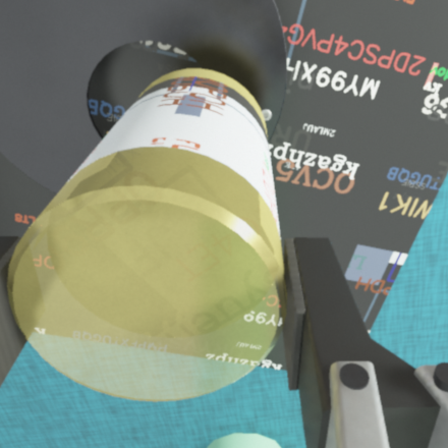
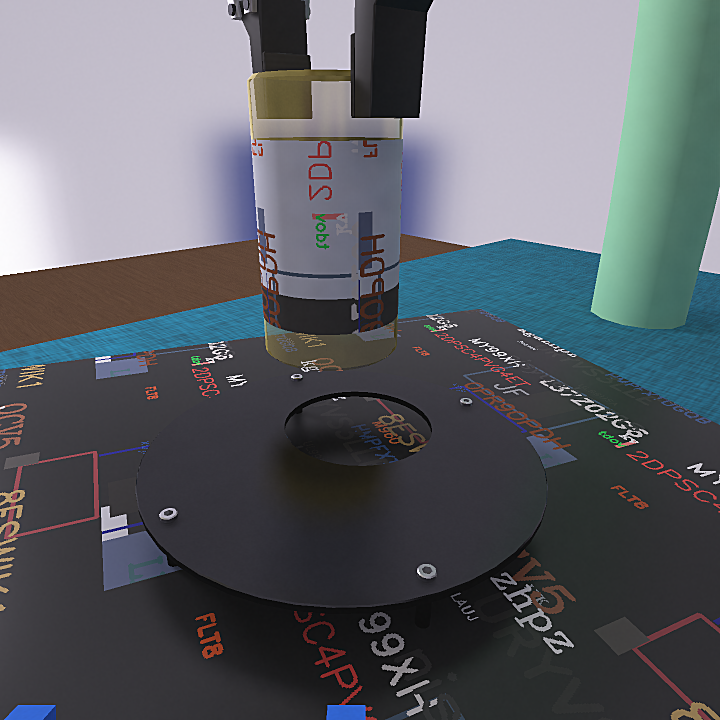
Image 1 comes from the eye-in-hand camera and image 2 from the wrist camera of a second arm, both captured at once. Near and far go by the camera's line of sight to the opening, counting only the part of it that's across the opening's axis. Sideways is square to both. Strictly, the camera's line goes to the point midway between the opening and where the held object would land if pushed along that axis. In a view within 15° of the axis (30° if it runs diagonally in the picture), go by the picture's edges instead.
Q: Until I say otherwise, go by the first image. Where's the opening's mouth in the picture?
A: [153, 108]

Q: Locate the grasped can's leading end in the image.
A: [199, 135]

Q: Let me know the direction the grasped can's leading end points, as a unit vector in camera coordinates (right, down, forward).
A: [-0.04, -0.44, 0.90]

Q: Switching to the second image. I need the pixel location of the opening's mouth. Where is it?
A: [358, 424]

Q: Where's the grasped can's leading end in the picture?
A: [331, 346]

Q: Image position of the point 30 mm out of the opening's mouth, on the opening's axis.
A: [359, 363]

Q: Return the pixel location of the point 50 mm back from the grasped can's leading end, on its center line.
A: [329, 239]

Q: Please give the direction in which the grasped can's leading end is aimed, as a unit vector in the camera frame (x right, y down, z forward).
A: [0.00, 0.92, 0.39]

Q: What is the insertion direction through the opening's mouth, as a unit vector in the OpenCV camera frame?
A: [-0.02, 0.92, 0.39]

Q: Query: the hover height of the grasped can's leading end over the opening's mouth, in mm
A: 29 mm

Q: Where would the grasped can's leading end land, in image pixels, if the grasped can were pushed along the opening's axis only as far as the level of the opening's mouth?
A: [331, 400]

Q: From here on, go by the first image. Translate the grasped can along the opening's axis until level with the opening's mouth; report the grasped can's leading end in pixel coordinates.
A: [205, 115]

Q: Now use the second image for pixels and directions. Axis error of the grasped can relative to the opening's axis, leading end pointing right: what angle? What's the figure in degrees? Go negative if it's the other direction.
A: 1

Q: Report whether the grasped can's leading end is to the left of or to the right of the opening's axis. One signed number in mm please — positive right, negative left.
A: -13

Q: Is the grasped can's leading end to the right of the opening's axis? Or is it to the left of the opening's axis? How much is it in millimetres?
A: Left, 13 mm

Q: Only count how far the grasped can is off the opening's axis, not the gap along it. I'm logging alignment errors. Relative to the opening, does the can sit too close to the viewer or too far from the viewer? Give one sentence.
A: It sits too far from the viewer.

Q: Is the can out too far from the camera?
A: Yes

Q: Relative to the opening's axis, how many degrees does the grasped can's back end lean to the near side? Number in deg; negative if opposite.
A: 0
